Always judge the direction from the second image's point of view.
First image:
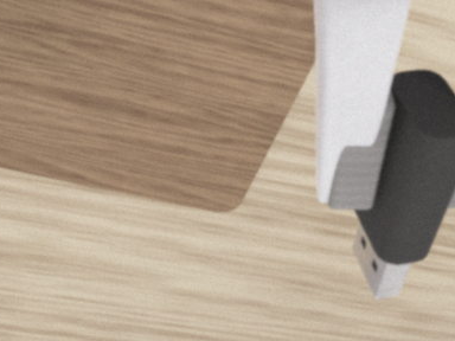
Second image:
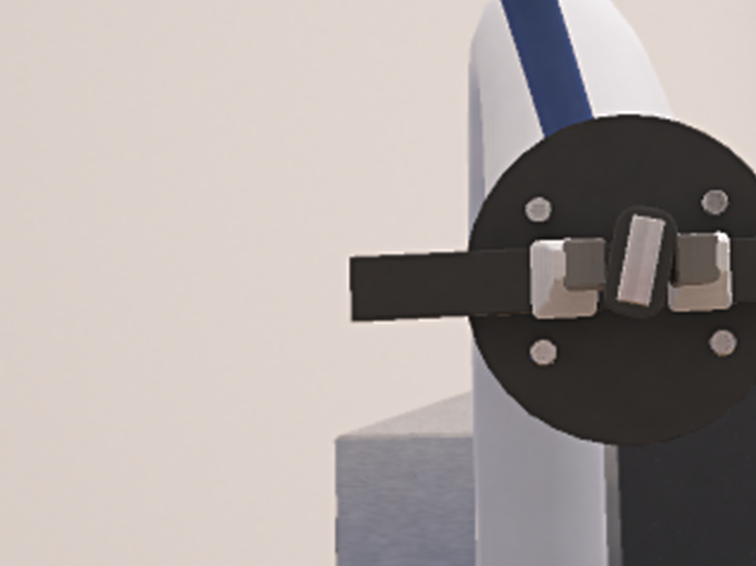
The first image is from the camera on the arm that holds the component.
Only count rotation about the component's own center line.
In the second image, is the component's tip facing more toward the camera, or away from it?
toward
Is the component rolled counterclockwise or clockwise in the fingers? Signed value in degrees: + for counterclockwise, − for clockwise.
-13
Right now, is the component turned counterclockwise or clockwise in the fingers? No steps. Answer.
clockwise
